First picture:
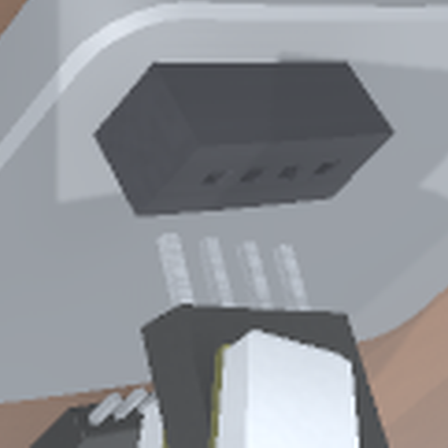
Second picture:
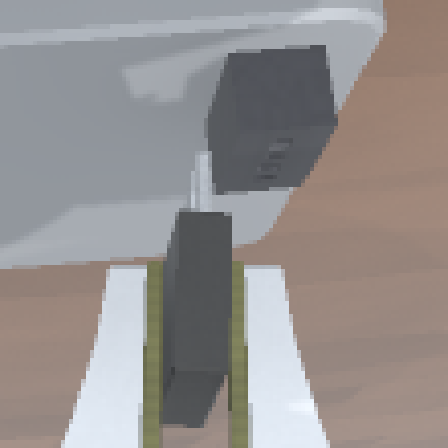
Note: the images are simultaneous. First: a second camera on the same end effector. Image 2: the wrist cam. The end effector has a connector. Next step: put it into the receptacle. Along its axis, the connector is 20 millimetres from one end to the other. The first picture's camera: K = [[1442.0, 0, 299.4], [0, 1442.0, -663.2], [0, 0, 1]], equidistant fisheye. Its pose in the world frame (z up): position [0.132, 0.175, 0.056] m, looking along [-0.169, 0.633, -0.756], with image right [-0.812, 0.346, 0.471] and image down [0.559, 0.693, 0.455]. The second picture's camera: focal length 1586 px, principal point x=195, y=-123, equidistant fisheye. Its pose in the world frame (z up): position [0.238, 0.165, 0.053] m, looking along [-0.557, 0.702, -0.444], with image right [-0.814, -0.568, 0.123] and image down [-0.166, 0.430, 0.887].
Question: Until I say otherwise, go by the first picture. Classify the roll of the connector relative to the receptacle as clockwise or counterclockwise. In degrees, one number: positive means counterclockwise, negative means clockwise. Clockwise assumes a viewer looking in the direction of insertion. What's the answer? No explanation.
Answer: -2

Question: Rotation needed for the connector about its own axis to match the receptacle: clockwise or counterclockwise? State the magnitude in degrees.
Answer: 2 degrees counterclockwise

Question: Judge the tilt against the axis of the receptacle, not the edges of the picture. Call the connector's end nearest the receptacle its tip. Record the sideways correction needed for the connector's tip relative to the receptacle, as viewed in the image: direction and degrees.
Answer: Left, 14°

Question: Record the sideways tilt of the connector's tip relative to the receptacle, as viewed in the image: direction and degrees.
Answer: Right, 14°

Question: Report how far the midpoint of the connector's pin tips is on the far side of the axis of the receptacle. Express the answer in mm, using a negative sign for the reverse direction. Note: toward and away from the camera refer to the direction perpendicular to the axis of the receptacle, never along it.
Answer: +4.7

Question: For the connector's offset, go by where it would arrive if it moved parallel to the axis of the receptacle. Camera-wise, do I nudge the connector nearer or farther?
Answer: nearer

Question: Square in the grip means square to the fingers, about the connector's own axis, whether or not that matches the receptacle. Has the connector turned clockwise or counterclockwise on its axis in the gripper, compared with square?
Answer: Clockwise
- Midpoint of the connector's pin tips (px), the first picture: x=226, y=243
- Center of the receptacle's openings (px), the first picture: x=271, y=175
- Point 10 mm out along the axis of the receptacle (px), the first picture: x=342, y=288
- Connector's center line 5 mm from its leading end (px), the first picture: x=242, y=304
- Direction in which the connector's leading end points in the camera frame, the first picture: [-0.25, -0.52, 0.82]
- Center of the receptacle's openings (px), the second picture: x=272, y=162
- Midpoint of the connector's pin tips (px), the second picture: x=195, y=182
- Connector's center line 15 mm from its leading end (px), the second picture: x=191, y=341
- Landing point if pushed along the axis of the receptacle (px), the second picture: x=194, y=169
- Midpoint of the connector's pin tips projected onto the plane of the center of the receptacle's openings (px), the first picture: x=219, y=230

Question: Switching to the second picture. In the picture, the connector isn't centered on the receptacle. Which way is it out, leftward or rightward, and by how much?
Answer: Leftward, 7.0 mm
